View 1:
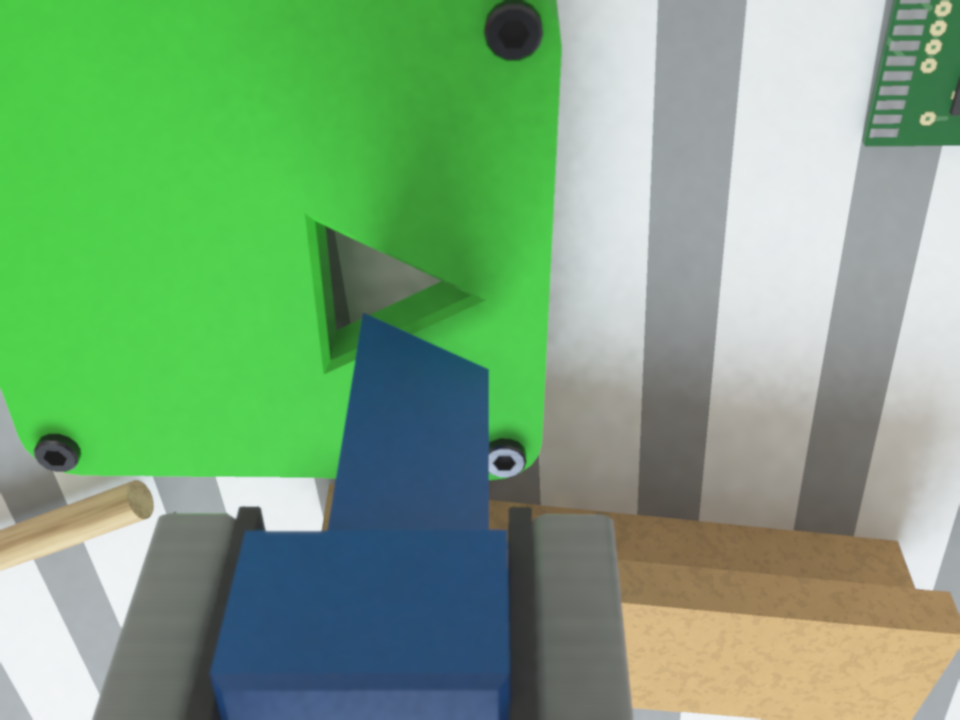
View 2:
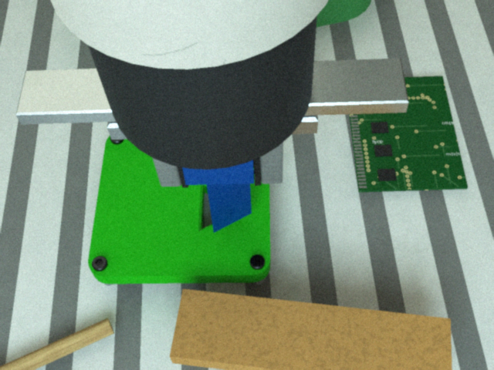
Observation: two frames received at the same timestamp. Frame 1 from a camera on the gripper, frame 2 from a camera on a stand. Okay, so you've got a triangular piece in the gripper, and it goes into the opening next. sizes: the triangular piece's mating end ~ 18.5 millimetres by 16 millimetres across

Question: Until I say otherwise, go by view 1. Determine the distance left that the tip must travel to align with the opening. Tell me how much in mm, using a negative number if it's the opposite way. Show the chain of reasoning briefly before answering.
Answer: Tip at (408, 369), opening at (371, 298)
Gap along the axis ≈ 5.6 mm
Pushed straight in, it lands at (411, 343)
Its miss has a component of 44.9 px right
Scale that way ≈ 7.46 px/mm
Offset = 44.9 / 7.46 = 6.0 mm
So: 6.0

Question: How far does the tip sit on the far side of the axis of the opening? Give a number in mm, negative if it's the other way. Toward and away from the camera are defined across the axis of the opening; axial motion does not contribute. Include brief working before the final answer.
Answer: View 1: tip at (408, 369), opening at (371, 298)
View 2: tip at (226, 213), opening at (216, 205)
Let g be the gap along the axis, d the offset away from view 1's camera, and s the offset to the right in view 1
s ≈ 6.0 mm
In view 1 it looks 8.5 mm out along the axis: 0.59 g + 0.81 d - 0.03 s = 8.5
In view 2 it looks -4.3 mm out along the axis: 0.51 g - 0.82 d - 0.27 s = -4.3
Solving: g = 5.5 mm, d = 6.7 mm
So: 6.7

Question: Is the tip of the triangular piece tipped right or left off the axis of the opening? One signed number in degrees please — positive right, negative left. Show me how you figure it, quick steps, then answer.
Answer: Tip at (408, 369)
50 mm back along its center line: (377, 687)
If it were straight, that would be at (374, 698)
The difference has a component of 1.4 px right
At about 10.4 px/mm, that's 1.4 / 10.4 = 0.1 mm
Its tail end leans asin(0.1 / 50) = 0° that way
So: 0

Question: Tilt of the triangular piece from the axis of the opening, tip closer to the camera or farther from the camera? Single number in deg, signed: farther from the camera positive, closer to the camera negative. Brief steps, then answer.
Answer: If it were straight, the triangular piece would be seen about 40° from end-on
It's seen about 38° from end-on
Its tail end leans 40 - 38 = 2° closer to the camera, so its tip points farther from the camera
So: 2
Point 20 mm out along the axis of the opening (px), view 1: (356, 398)
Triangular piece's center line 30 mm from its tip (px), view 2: (222, 174)
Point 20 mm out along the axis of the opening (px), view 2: (212, 181)
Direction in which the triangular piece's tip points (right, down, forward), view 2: [0.03, 0.56, 0.83]
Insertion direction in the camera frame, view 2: [0.04, 0.53, 0.85]
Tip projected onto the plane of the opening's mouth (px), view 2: (227, 220)

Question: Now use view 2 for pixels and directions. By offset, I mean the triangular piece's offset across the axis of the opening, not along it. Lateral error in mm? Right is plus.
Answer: 3.7 mm

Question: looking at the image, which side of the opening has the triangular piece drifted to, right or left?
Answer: right

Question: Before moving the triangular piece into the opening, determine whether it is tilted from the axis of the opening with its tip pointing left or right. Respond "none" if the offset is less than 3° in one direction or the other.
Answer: none
